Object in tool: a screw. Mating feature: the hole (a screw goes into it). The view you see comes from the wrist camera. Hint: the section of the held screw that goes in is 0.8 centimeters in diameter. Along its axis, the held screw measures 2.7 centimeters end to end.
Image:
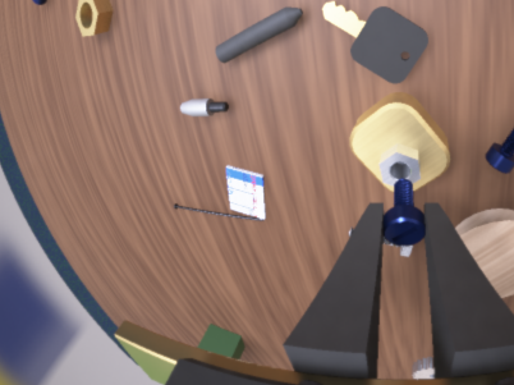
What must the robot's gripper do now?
Tilt the screw's tail end 4 degrees to the left and 6 degrees nearer to the camera, pivoting on its tip. Move the screw 2.0 mm to the left and 3.9 mm nearer to the camera. Then slide it straight in.
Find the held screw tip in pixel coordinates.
(403, 185)
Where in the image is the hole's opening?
(400, 171)
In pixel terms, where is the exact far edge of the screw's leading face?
(402, 192)
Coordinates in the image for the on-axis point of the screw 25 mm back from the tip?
(404, 230)
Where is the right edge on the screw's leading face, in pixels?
(412, 185)
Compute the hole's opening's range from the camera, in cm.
13.8 cm
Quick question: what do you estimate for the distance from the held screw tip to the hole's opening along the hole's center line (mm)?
4.3 mm
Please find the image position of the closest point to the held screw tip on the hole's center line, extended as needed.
(399, 177)
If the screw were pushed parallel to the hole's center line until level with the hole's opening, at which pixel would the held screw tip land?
(404, 179)
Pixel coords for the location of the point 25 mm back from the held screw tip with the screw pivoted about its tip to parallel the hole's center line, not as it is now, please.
(399, 224)
